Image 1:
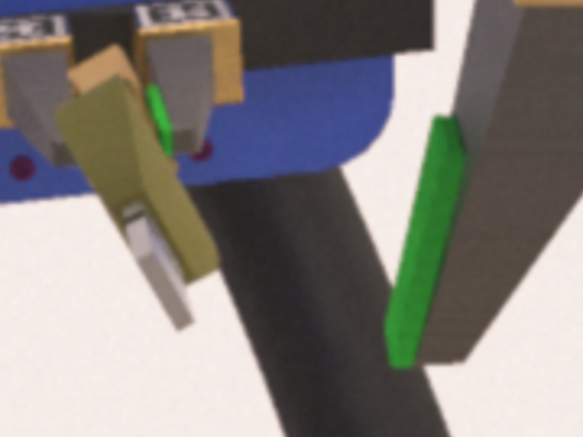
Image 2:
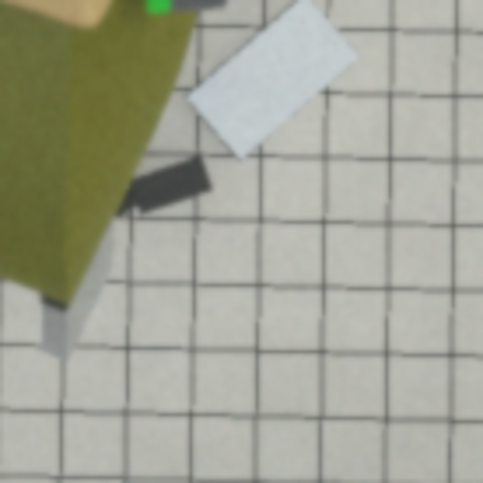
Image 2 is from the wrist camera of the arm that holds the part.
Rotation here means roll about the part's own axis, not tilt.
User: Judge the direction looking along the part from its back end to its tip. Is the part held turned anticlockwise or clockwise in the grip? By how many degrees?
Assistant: clockwise, 24°
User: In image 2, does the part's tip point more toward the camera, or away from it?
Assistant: away
